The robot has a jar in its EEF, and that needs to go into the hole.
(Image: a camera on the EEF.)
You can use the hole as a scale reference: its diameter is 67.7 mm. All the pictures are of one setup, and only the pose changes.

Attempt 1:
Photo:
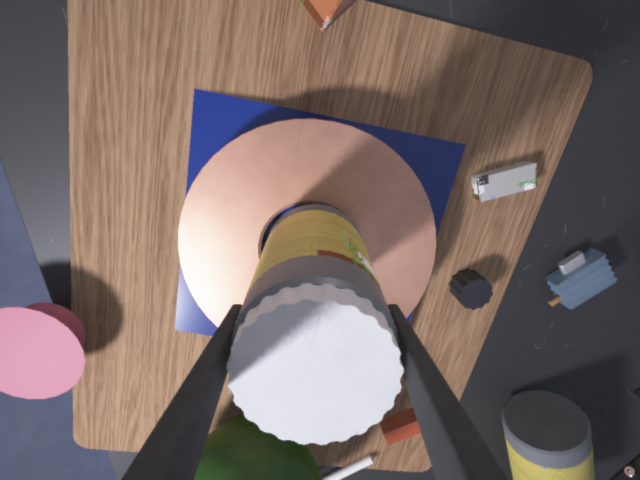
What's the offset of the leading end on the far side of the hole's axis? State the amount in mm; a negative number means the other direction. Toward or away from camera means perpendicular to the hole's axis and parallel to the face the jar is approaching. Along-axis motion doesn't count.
-1

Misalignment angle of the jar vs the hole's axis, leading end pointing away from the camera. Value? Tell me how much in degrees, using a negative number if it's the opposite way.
0.0

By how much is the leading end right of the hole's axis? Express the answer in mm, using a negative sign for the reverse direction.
3

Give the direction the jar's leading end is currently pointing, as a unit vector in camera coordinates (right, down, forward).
[0.00, -0.33, 0.94]

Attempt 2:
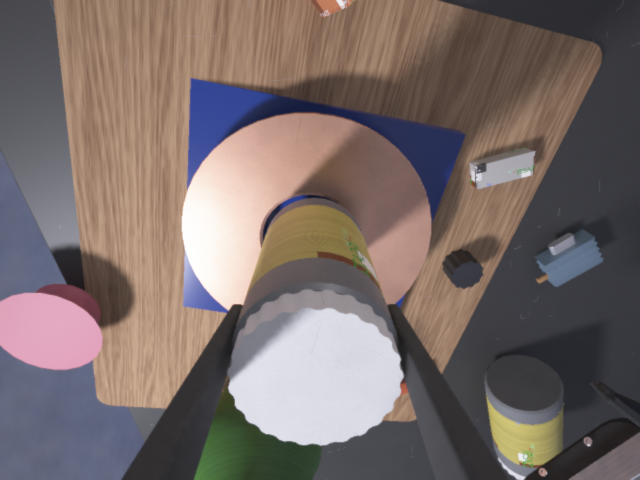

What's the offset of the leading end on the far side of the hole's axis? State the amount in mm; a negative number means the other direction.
-4

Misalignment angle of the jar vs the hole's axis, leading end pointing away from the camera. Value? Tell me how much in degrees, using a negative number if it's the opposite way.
5.9

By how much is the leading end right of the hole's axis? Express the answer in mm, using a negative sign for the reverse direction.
3

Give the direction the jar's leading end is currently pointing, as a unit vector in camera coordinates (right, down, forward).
[-0.01, -0.38, 0.93]

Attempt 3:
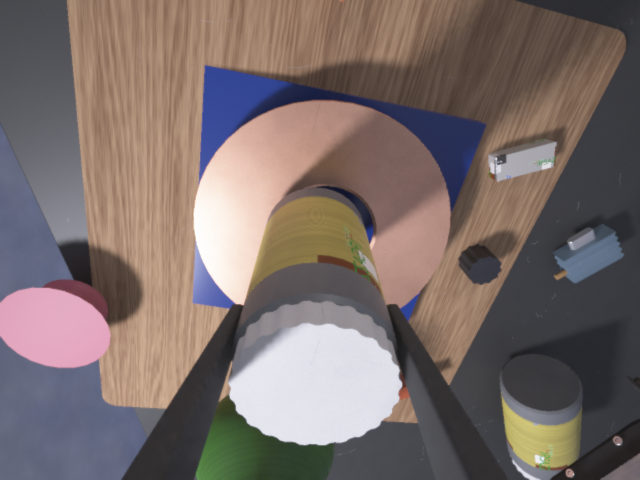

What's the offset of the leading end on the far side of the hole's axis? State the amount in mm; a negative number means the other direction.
-4

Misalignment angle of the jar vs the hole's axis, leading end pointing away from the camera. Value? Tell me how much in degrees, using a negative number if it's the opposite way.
0.0

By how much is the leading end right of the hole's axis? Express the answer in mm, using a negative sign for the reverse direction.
-7

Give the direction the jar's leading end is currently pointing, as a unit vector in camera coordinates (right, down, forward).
[0.00, -0.46, 0.89]

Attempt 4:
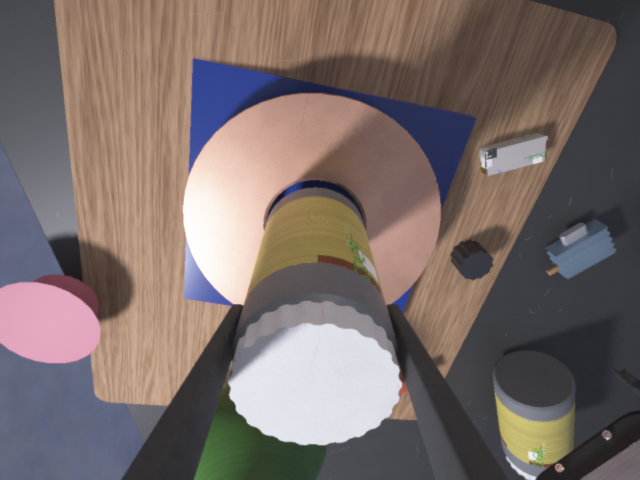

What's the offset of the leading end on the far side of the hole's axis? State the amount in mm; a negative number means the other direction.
0

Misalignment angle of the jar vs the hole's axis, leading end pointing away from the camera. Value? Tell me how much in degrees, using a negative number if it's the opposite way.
0.0

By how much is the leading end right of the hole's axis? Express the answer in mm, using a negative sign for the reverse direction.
0

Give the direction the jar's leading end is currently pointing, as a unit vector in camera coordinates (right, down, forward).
[0.00, -0.46, 0.89]

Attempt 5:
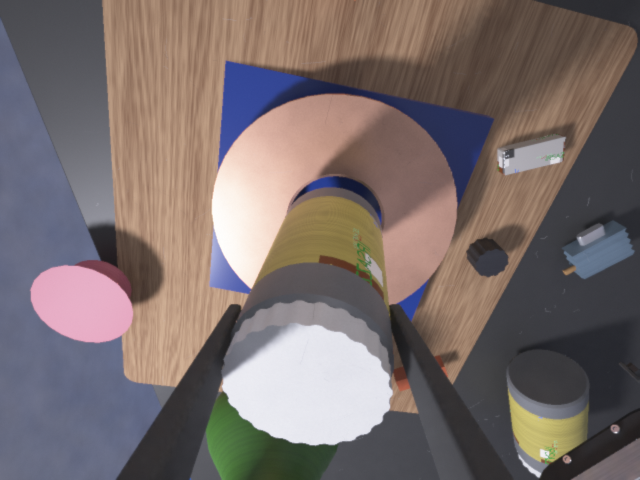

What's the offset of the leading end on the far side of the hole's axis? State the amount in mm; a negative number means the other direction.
-2

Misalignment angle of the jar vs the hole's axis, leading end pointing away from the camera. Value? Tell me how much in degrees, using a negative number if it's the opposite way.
-0.2

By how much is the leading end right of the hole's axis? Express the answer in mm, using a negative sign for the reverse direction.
-2

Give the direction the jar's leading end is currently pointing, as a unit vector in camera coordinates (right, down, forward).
[0.12, -0.46, 0.88]

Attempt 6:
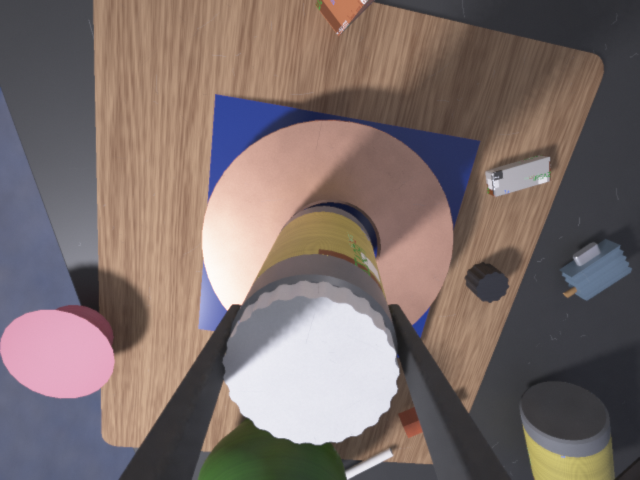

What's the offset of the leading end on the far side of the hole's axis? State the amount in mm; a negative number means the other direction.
-1

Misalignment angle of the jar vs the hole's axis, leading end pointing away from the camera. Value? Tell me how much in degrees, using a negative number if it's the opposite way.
1.4

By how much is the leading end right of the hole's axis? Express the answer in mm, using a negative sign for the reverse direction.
-5

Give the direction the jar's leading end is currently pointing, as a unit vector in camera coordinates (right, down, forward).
[0.06, -0.31, 0.95]

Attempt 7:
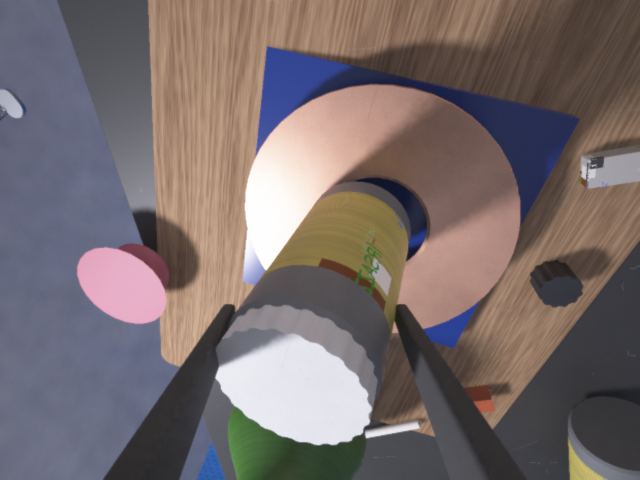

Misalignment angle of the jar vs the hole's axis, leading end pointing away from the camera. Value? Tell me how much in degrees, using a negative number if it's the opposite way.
-3.2

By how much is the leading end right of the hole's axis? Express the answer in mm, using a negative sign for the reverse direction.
-9

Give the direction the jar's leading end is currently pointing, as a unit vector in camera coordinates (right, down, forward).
[0.30, -0.50, 0.81]

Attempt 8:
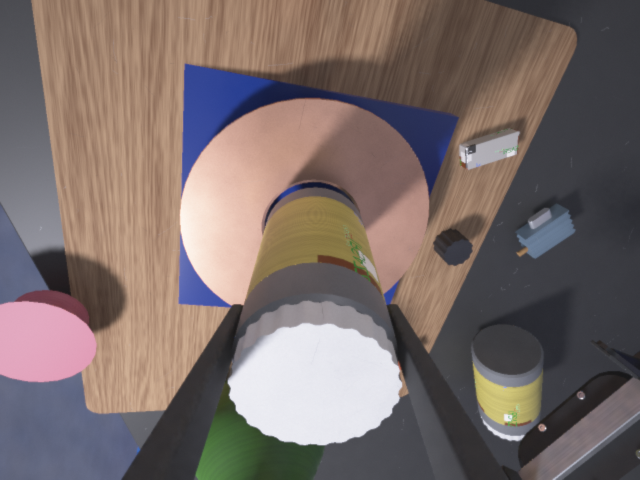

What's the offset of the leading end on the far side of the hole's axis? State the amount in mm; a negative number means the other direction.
-4

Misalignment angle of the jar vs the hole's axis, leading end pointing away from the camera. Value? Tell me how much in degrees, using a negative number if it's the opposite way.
4.0

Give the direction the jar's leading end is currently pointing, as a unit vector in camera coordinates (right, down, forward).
[0.00, -0.46, 0.89]
